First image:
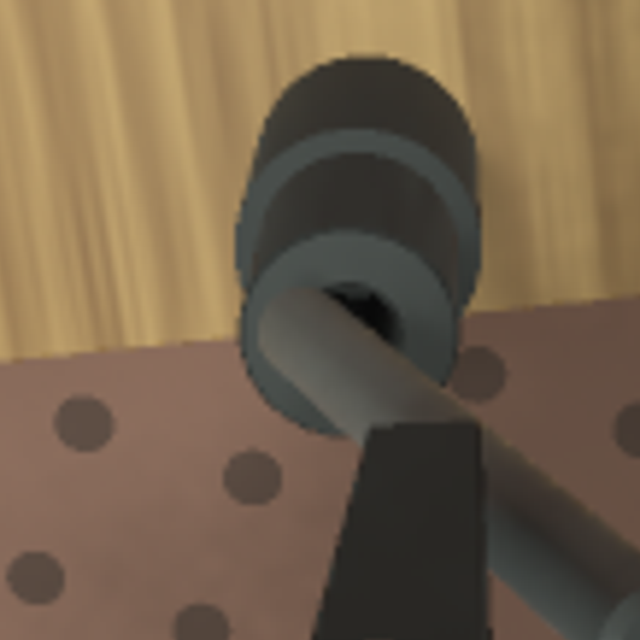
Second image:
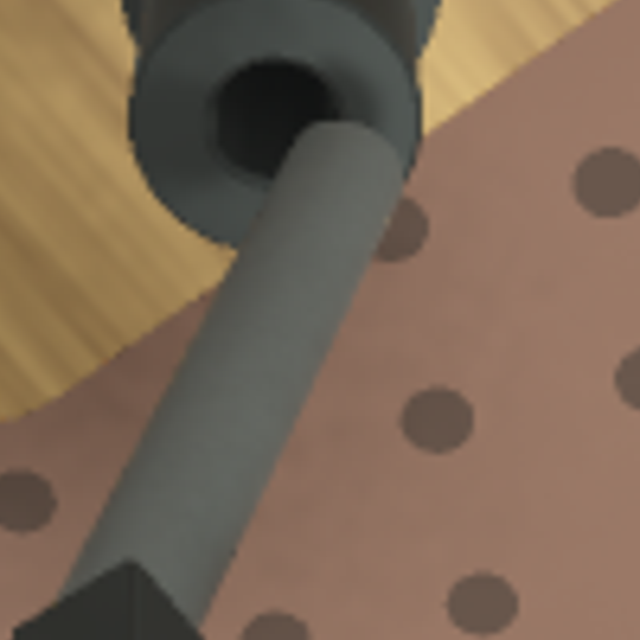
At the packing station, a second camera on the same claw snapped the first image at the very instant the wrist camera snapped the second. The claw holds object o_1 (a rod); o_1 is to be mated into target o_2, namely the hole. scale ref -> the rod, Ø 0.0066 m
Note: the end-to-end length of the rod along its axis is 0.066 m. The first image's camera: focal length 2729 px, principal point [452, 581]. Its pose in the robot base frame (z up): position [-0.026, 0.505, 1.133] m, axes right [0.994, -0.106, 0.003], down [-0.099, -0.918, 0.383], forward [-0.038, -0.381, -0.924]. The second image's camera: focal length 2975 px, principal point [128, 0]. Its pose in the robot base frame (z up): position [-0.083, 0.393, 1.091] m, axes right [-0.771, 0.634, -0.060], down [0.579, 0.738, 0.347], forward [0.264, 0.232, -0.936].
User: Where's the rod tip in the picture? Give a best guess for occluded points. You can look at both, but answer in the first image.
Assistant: [297, 326]
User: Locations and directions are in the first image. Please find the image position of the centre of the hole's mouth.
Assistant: [349, 335]
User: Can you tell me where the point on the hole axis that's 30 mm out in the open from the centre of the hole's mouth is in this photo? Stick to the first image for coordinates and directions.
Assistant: [334, 470]
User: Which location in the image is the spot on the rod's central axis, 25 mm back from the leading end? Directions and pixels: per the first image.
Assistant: [408, 424]
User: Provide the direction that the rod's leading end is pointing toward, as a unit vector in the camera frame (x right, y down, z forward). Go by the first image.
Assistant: [-0.35, -0.34, 0.87]
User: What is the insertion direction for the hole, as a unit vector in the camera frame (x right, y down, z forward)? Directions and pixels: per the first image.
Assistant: [0.00, -0.38, 0.92]
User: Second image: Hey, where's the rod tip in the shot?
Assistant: [351, 161]
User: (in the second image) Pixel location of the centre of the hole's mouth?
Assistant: [274, 124]
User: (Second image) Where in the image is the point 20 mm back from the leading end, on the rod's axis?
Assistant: [243, 380]
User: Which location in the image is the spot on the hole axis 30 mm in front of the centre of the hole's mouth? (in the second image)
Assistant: [266, 362]
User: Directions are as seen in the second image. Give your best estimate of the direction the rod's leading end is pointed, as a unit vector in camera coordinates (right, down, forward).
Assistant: [0.33, -0.51, 0.79]
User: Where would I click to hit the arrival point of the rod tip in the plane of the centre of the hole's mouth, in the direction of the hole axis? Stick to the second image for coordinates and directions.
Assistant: [350, 124]
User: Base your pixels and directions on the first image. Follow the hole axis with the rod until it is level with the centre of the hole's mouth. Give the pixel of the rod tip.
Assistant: [300, 306]
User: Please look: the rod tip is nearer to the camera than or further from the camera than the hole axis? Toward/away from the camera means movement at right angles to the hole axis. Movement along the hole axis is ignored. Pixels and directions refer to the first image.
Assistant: nearer
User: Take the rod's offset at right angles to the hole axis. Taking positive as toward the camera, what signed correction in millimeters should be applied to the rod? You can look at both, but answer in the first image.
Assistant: -1.8 mm
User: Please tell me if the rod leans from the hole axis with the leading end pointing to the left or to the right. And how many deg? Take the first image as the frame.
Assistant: 20 degrees left
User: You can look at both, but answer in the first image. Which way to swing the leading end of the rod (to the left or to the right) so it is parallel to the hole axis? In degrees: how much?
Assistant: 20 degrees right
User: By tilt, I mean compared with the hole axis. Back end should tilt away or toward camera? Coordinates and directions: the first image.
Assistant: away
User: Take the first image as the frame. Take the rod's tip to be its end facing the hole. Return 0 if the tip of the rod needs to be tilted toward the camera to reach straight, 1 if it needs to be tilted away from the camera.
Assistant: 0
